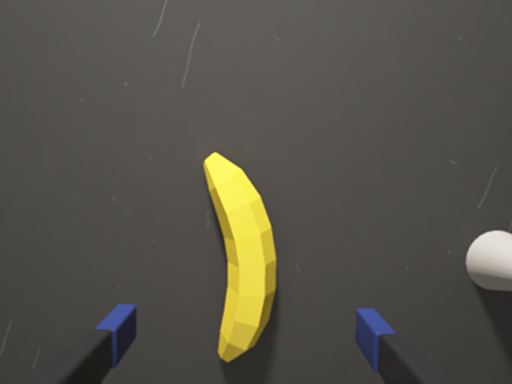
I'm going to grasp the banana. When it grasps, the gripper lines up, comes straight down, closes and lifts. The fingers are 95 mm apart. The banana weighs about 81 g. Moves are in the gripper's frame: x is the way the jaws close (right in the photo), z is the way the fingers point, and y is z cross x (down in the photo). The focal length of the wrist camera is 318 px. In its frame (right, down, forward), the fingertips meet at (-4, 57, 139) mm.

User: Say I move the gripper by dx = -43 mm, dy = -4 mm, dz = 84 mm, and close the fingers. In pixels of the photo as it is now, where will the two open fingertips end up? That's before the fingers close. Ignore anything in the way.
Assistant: (117, 256) and (254, 259)

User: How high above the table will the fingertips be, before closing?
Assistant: 16 mm

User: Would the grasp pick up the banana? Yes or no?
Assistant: No
